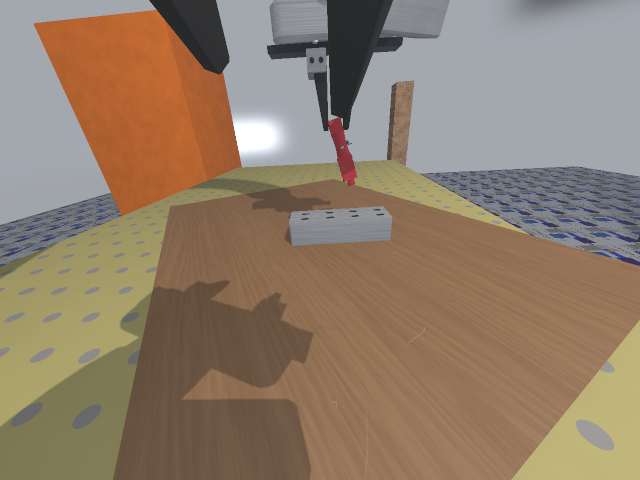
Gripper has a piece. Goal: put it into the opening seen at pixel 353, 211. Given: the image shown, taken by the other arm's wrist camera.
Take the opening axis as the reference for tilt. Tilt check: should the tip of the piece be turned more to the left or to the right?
left

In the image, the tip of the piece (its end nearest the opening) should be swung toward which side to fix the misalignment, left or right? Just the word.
left
